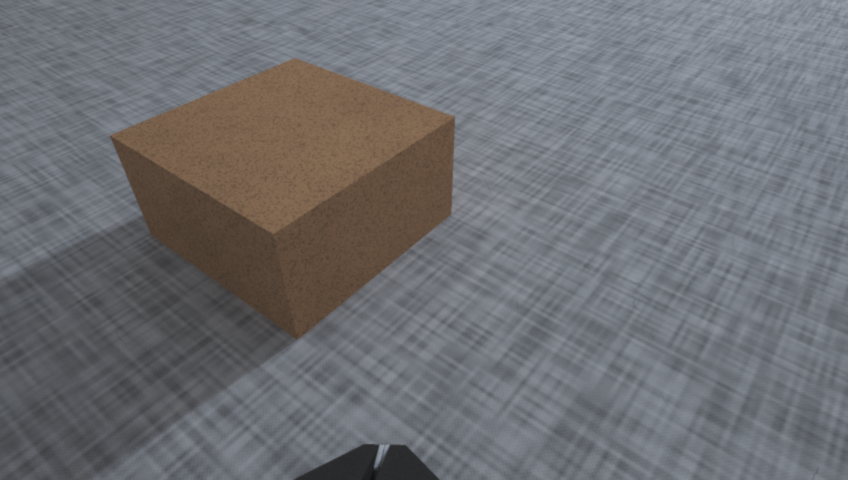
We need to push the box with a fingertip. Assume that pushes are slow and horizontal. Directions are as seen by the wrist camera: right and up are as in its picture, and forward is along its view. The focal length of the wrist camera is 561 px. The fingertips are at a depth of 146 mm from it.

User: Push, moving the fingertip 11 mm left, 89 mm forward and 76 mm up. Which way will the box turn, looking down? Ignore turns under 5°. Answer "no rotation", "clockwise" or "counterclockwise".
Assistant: counterclockwise

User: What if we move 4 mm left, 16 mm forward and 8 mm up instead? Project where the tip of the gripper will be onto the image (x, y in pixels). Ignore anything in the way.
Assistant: (374, 410)
